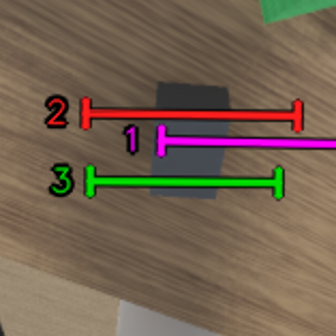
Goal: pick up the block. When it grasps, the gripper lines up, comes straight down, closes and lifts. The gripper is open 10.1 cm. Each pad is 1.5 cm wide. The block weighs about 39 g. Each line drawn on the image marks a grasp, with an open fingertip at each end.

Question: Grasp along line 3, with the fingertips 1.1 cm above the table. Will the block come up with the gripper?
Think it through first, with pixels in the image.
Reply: Open fingertips: (90, 181) and (278, 182)
Way in: clear.
The fingers overlap it by 1.2 cm from their tips.
Width at the pads: 3.4 cm
Once gripped, the pads press on it head-on.
Weight: about 39 g
Center of mass: (187, 142), 2.5 cm horizontally from the middle of where it's gripped
The pads can hold that.
Answer: Yes.
